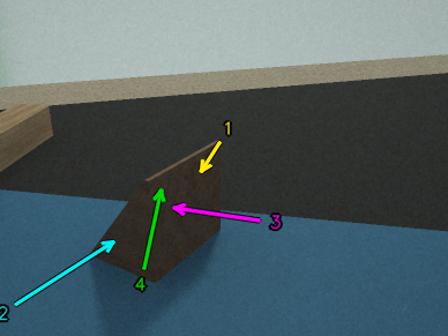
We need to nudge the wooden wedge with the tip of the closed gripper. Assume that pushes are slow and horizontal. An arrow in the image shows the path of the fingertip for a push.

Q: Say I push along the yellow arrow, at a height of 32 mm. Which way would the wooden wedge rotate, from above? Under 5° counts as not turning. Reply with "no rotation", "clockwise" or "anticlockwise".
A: clockwise
